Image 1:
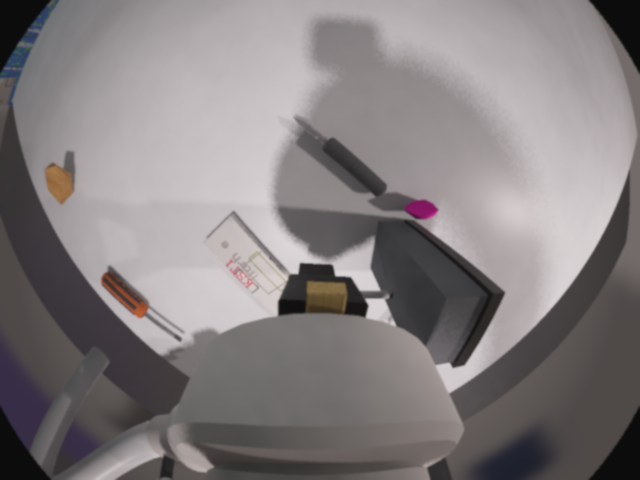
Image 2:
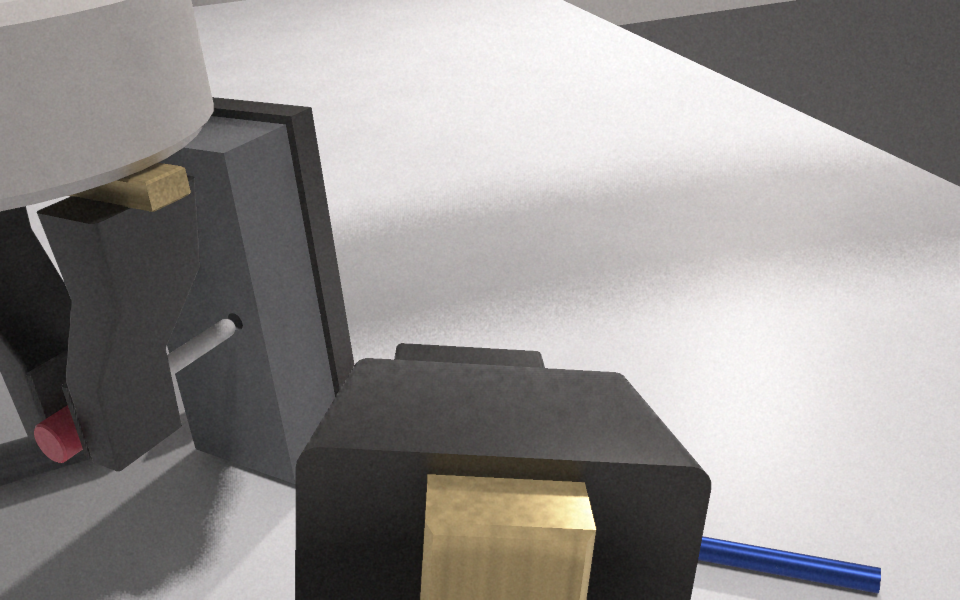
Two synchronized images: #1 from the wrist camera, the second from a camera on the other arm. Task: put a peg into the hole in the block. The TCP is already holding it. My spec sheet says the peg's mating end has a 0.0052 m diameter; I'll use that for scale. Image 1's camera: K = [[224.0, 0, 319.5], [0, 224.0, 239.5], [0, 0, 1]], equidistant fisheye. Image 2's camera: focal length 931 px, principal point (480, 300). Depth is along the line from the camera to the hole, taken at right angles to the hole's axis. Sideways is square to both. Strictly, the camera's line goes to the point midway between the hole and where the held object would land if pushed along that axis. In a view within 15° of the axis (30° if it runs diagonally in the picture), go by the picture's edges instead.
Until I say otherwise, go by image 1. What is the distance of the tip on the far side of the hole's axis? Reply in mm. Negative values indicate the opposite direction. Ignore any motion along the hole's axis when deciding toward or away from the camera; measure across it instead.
0.1
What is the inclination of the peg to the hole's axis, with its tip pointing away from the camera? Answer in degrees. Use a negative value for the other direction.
0
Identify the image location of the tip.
(389, 294)
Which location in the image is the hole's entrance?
(391, 294)
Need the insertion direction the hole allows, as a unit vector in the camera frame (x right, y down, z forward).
[1.00, 0.06, 0.04]
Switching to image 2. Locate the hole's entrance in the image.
(235, 321)
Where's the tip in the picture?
(232, 324)
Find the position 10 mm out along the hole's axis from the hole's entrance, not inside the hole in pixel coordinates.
(209, 338)
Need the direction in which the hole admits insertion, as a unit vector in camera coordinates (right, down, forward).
[0.50, -0.44, 0.75]
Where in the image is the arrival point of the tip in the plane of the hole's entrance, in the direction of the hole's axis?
(235, 321)
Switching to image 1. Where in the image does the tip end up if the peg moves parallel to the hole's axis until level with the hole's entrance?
(391, 294)
